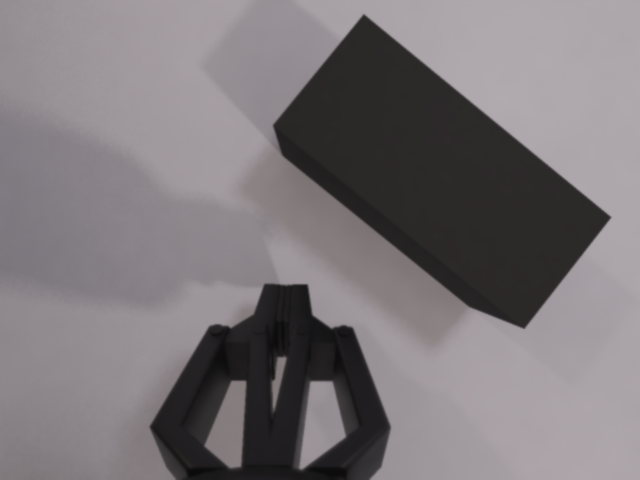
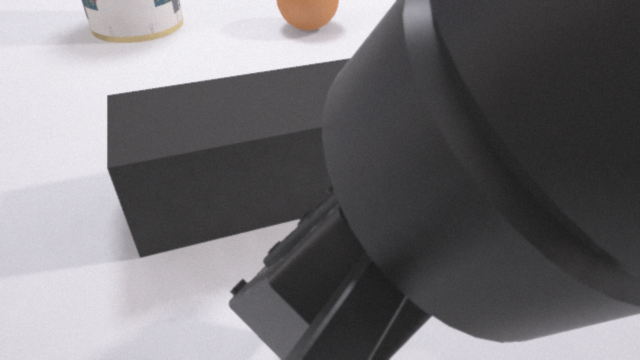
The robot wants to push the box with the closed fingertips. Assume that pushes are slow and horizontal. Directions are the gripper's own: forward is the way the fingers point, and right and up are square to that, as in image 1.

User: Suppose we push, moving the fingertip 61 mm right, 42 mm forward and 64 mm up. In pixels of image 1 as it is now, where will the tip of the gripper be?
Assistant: [425, 133]

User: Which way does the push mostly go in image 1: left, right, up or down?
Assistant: up

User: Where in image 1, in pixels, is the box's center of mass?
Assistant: [424, 182]

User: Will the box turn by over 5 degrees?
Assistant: Yes
